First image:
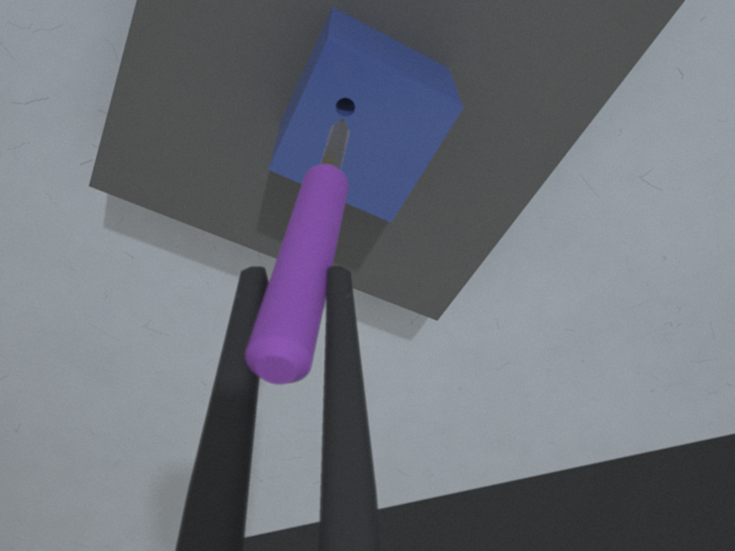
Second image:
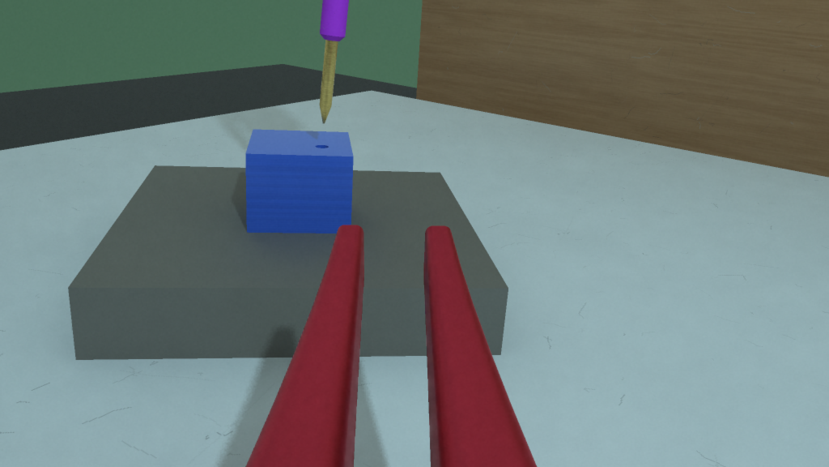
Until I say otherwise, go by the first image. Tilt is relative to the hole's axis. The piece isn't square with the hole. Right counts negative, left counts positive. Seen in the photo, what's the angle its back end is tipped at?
5°
